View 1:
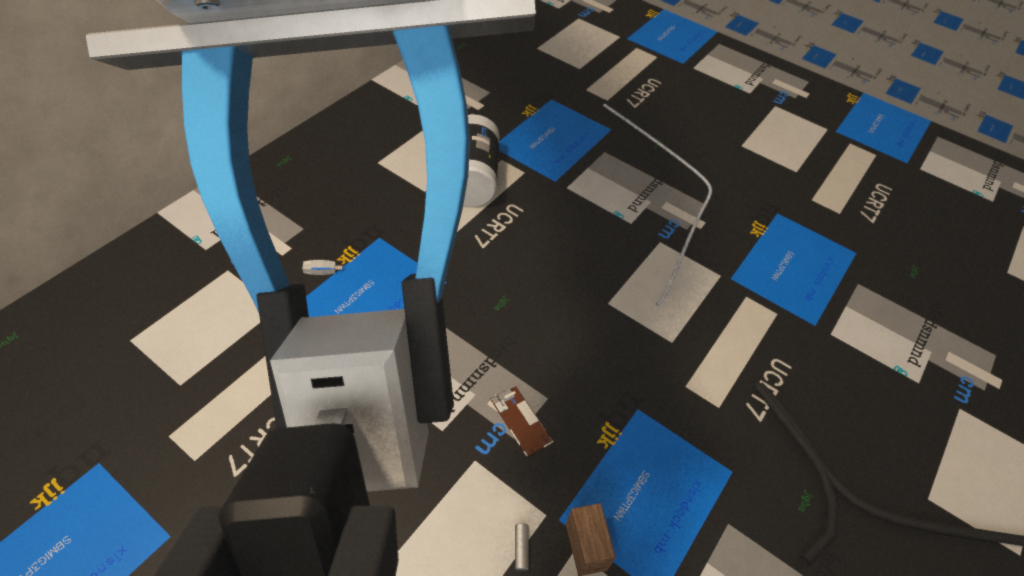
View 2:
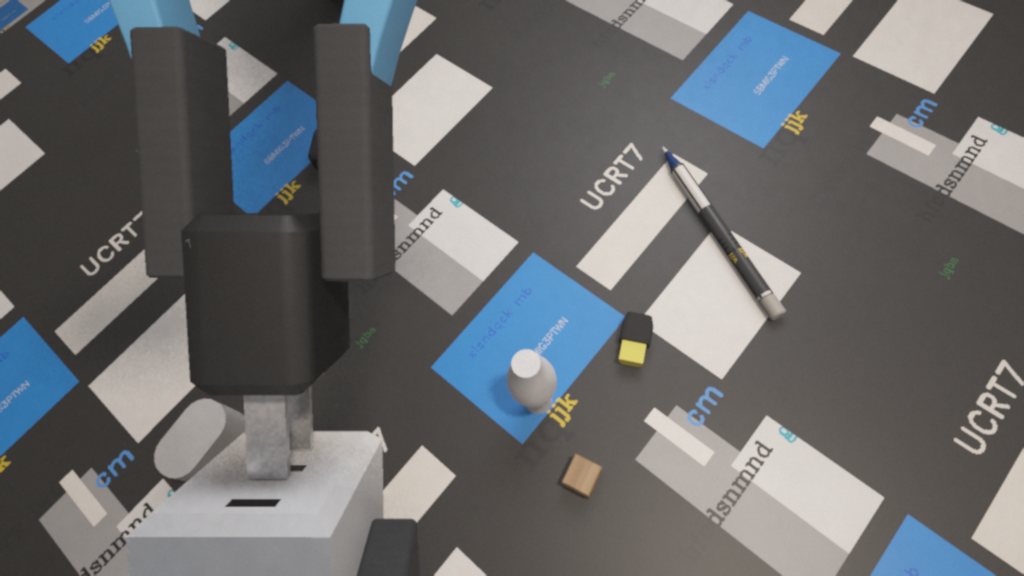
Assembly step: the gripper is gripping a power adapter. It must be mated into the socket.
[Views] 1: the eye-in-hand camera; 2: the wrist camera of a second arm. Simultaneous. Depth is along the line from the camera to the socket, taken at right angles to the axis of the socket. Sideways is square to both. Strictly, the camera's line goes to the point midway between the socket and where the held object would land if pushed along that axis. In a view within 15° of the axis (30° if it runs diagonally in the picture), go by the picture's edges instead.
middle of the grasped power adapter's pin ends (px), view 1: (340, 434)
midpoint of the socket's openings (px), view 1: (332, 406)
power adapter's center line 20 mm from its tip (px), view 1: (316, 490)
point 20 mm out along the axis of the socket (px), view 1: (308, 459)
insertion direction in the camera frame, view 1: [-0.01, -0.36, 0.93]
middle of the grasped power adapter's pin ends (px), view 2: (282, 463)
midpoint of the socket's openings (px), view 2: (269, 484)
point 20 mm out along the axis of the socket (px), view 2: (263, 360)
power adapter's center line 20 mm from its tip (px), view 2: (277, 347)
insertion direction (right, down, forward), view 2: [-0.01, 0.99, 0.13]
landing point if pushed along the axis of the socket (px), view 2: (282, 465)
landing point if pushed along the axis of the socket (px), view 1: (340, 433)

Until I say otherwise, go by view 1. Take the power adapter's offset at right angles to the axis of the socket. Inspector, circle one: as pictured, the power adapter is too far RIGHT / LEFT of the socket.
Right

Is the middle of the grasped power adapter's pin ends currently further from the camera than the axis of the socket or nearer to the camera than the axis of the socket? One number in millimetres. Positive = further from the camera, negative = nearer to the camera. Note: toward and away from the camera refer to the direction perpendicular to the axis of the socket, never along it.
6.2

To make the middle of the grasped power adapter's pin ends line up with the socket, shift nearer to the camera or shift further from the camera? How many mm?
nearer, 6.2 mm

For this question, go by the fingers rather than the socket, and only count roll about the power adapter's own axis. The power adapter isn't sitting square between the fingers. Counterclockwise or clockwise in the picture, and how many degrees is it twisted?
Counterclockwise, 6°

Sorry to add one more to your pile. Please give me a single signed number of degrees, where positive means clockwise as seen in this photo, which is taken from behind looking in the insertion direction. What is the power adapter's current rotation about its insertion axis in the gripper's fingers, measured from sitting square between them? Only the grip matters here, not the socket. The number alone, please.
-6

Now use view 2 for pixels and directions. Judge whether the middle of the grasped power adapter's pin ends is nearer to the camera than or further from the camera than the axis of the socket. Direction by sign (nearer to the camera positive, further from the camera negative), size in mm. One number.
-7.0
